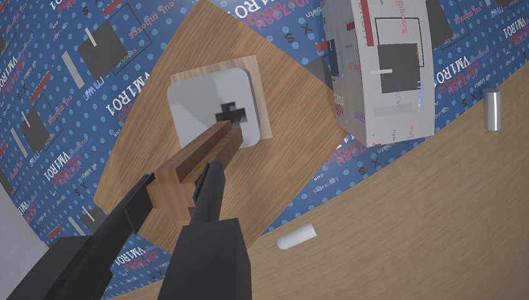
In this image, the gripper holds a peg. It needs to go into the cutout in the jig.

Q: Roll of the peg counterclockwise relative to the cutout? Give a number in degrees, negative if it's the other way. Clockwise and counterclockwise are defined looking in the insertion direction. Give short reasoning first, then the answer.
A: Across its tip, its midline runs from (223, 120) to (230, 151)
Matched to the cutout, that would run from (223, 121) to (230, 151)
So it's rolled about 1° clockwise
Final answer: -1
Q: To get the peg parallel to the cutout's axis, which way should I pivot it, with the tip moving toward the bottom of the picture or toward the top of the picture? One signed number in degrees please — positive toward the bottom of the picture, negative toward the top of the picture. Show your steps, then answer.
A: Tip at (226, 136)
50 mm back along its center line: (208, 155)
If it were straight, that would be at (217, 156)
The difference has a component of 0.6 px toward the top of the picture
At about 1.4 px/mm, that's 0.6 / 1.4 = 0.4 mm
Its back end leans asin(0.4 / 50) = 0° that way
Final answer: 0
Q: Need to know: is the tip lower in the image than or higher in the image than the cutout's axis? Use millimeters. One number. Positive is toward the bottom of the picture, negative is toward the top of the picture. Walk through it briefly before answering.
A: Tip at (226, 136), cutout at (231, 118)
Gap along the axis ≈ 23.2 mm
Pushed straight in, it lands at (229, 129)
Its miss has a component of 11.6 px toward the bottom of the picture
Scale that way ≈ 1.04 px/mm
Offset = 11.6 / 1.04 = 11.2 mm
Final answer: 11.2
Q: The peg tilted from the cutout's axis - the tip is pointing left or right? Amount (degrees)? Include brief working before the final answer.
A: Tip at (226, 136)
50 mm back along its center line: (208, 155)
If it were straight, that would be at (217, 156)
The difference has a component of 8.8 px left
At about 1.45 px/mm, that's 8.8 / 1.45 = 6.1 mm
Its back end leans asin(6.1 / 50) = 7° that way, so its tip points right
Final answer: right, 7°
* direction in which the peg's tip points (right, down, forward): [0.11, -0.31, 0.94]
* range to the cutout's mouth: 24.2 cm
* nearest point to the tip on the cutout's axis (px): (227, 123)
